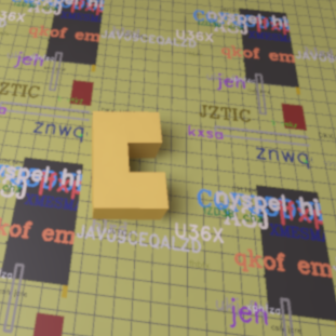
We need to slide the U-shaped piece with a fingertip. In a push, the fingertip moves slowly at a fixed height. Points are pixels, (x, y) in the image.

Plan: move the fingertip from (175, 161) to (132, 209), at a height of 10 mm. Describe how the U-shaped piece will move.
It slides, and turns clockwise by about 40° (seen from above).
